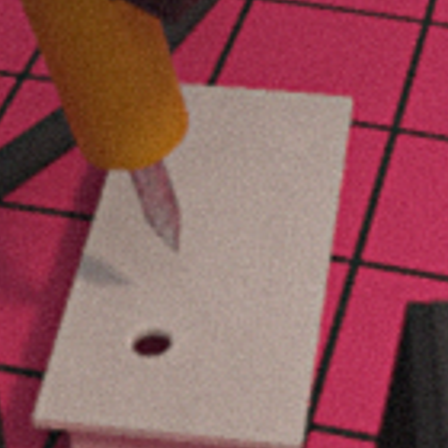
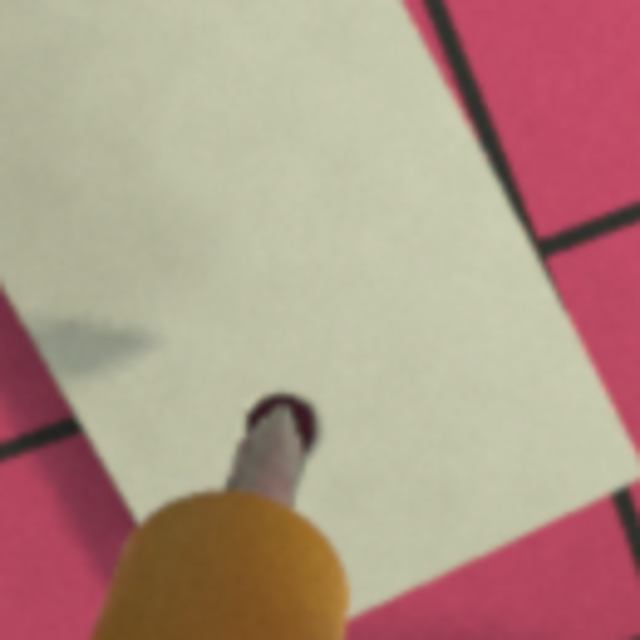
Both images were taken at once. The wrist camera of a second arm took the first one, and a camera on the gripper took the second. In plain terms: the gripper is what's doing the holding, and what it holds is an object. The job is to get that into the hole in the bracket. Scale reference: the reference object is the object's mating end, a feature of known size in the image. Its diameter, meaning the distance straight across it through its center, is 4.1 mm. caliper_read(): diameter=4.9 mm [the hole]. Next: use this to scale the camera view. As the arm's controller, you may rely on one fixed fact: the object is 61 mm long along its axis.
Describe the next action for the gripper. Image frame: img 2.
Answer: Swing the object's rear end 3.7° right and 11.2° closer to the camera, pivoting on its tip. Shift the object 5.0 mm farther from the camera. Then guide it straight in.
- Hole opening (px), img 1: [150, 340]
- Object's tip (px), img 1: [176, 250]
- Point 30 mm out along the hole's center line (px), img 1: [134, 149]
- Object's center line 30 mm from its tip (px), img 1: [109, 63]
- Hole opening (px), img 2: [281, 429]
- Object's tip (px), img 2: [283, 409]
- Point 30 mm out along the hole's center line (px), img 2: [255, 605]
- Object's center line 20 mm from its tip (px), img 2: [233, 590]
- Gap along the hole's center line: 11.5 mm
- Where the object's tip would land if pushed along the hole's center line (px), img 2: [291, 356]
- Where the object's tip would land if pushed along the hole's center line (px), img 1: [180, 318]
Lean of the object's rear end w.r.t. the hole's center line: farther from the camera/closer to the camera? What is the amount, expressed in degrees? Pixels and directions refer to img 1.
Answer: Closer, 4.7°
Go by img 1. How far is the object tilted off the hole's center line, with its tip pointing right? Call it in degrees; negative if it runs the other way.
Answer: +10.8
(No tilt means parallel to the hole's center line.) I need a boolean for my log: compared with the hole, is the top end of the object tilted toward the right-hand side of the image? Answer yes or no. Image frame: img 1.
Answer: no
